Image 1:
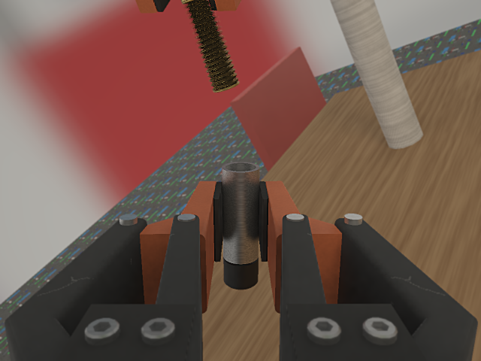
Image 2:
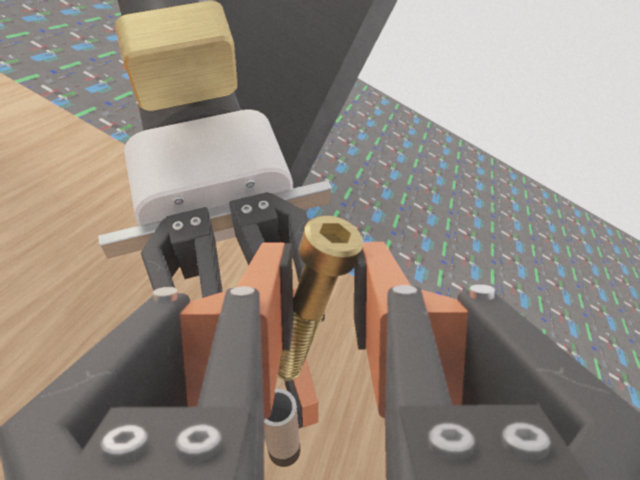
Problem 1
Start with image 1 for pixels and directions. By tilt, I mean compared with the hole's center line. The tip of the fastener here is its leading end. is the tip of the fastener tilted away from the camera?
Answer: yes
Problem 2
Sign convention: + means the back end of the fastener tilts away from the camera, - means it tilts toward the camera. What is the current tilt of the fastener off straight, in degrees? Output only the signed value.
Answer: -5
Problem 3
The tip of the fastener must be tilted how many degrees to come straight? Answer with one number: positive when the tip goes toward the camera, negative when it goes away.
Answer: +5°
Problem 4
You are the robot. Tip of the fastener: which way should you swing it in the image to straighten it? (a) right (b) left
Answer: b
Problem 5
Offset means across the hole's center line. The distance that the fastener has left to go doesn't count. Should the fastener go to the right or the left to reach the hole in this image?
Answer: The right
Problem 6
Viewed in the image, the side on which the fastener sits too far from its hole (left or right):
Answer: Left
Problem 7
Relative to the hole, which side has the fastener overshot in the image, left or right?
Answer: Left
